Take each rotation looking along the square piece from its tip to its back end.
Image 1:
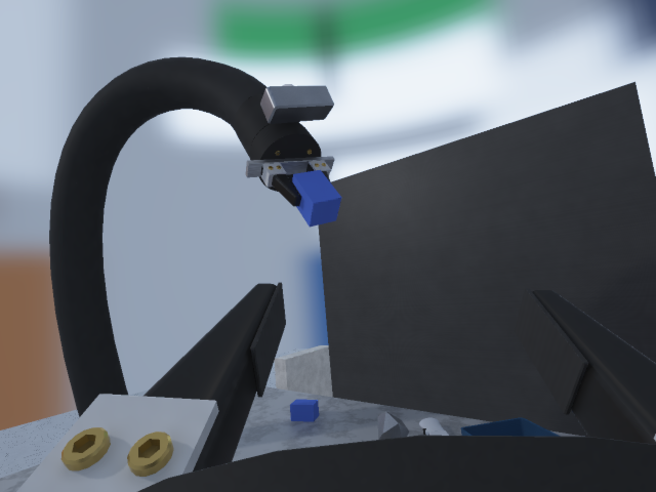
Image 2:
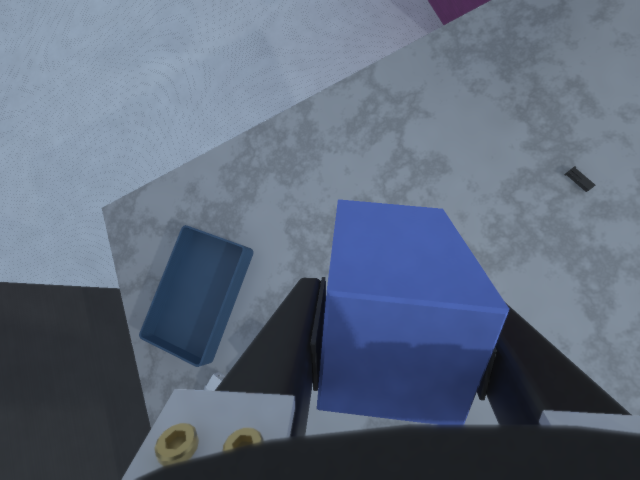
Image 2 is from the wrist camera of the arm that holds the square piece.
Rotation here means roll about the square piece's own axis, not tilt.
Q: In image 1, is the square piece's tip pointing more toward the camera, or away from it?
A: toward

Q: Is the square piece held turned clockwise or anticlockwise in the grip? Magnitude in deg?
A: anticlockwise, 5°

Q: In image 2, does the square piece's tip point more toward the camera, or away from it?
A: away
